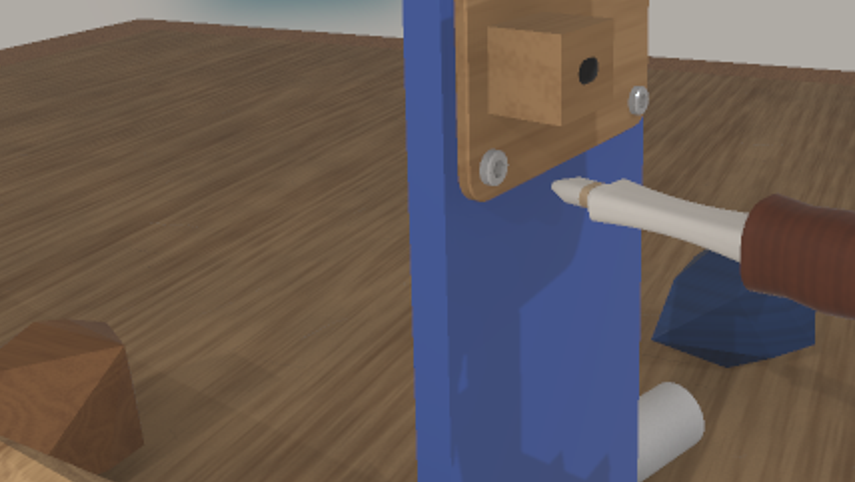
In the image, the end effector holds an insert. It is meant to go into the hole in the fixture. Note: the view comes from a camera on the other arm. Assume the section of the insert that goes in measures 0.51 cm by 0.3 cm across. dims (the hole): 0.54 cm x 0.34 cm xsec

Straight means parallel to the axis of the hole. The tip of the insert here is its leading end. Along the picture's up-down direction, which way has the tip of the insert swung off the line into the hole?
Upward
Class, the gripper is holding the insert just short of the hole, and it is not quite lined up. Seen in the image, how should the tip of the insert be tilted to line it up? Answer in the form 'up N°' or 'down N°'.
down 2°
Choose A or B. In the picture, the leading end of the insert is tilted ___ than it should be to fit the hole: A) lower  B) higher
B
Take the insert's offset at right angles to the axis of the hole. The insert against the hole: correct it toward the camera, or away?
away
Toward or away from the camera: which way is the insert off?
Toward the camera
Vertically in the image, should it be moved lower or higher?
Higher
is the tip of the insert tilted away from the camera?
yes
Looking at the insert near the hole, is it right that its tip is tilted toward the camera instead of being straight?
No
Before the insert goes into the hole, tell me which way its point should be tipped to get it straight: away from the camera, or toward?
Toward
